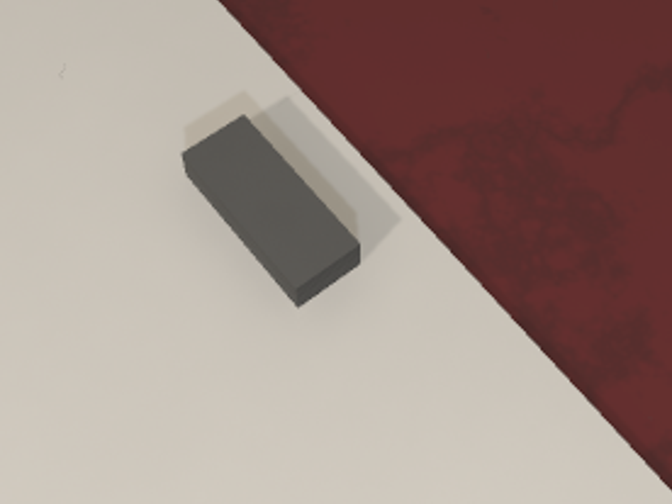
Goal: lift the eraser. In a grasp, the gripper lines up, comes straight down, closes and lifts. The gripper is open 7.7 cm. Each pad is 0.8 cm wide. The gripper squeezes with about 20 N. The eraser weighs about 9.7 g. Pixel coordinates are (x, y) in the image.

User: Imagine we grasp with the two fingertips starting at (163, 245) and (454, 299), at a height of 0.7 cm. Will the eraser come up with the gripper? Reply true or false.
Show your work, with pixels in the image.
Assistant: Way in: clear.
The fingers overlap it by 0.5 cm from their tips.
They meet a corner or a slope.
That's too steep for friction to hold.
Answer: false
